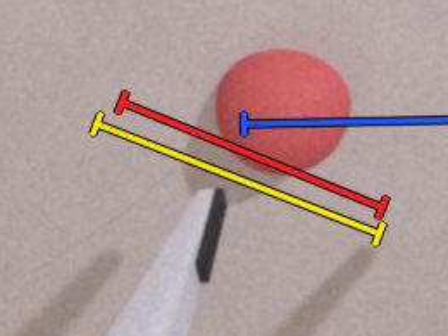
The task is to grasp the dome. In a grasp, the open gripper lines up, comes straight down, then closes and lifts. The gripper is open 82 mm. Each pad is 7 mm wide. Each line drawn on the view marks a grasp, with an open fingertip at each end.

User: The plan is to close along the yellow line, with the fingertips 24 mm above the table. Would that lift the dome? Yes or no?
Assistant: No
